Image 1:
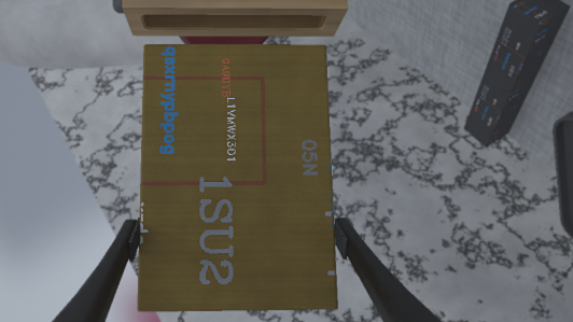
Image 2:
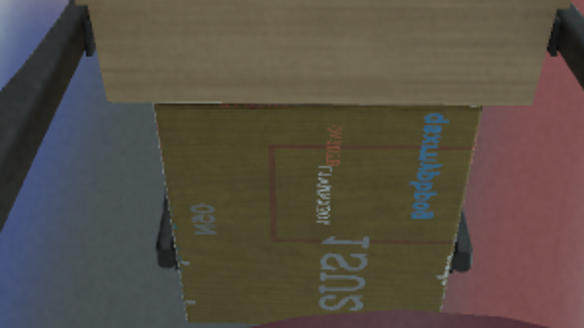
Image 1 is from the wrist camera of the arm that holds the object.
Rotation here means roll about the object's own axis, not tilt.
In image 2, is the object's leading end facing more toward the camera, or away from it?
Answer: toward
